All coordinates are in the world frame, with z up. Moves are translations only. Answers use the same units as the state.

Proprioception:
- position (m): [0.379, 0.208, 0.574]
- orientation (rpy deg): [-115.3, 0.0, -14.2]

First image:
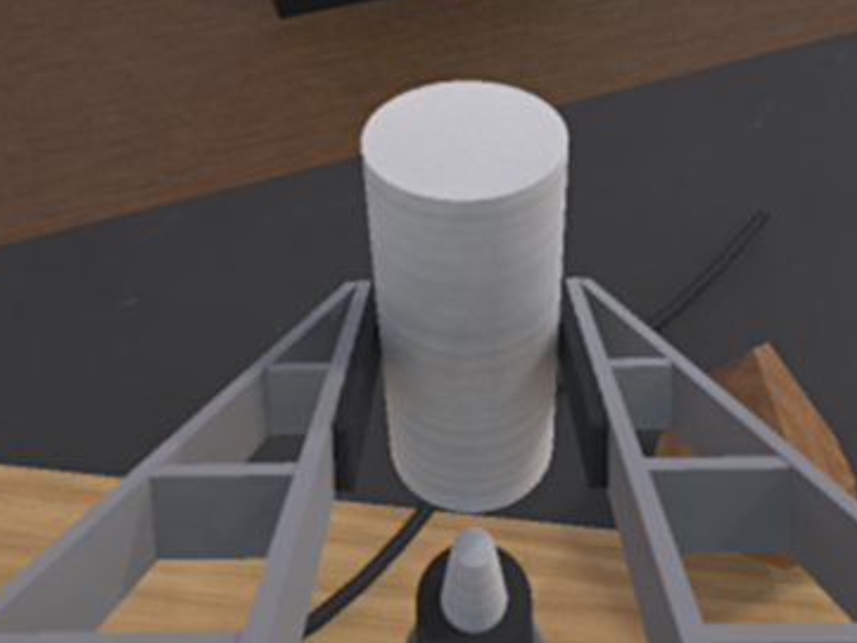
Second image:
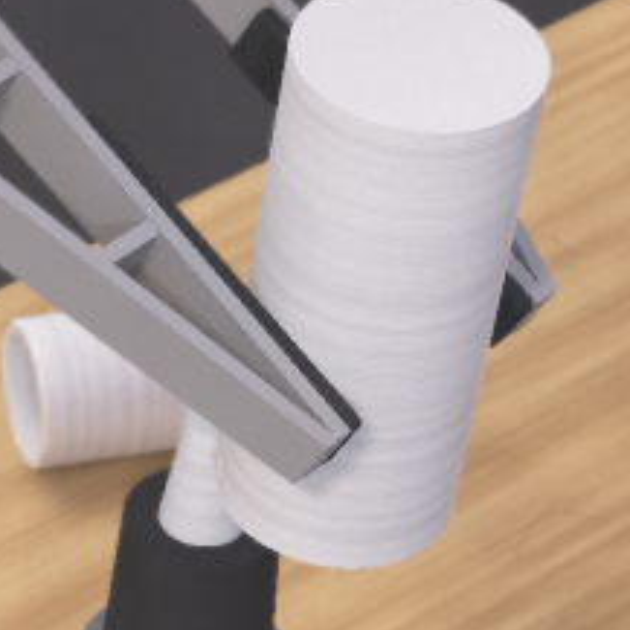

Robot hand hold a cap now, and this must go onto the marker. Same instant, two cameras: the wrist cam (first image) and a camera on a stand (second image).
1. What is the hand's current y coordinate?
0.208 m

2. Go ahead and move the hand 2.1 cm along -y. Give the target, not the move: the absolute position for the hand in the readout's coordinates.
[0.379, 0.187, 0.574]

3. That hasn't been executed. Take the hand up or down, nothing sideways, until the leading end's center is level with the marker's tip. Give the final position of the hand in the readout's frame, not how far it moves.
[0.379, 0.208, 0.574]

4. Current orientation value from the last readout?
[-115.3, 0.0, -14.2]
